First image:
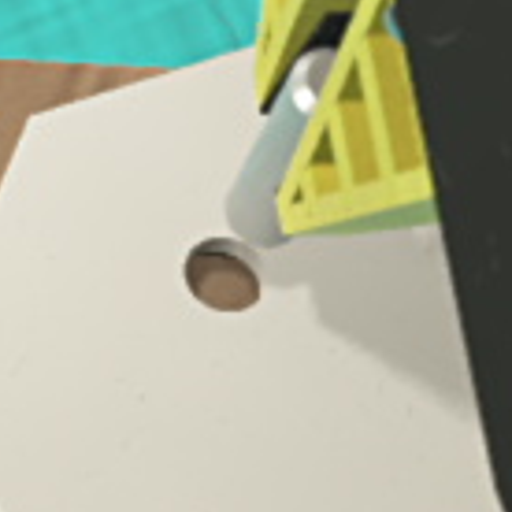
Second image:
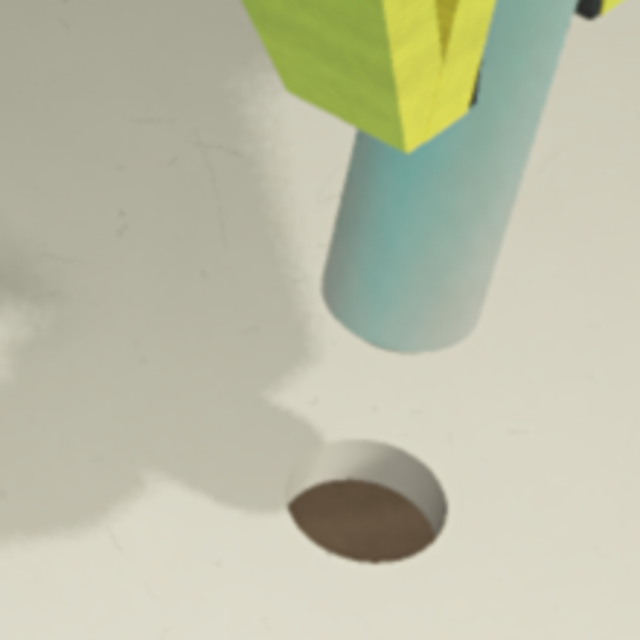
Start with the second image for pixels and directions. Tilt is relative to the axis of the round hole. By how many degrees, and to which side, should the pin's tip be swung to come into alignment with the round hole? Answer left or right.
2 degrees, right

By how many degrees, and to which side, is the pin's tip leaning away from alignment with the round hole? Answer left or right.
2 degrees, left

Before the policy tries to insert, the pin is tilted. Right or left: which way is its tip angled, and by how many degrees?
Left, 2 degrees

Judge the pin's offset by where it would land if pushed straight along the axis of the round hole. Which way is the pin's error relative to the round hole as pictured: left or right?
Left

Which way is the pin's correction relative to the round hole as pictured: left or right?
Right

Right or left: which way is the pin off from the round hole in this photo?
It's off to the left.

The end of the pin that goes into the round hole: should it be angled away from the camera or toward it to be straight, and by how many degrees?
Away from the camera, 3°

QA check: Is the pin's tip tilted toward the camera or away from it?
The tip is tilted 3° toward the camera.
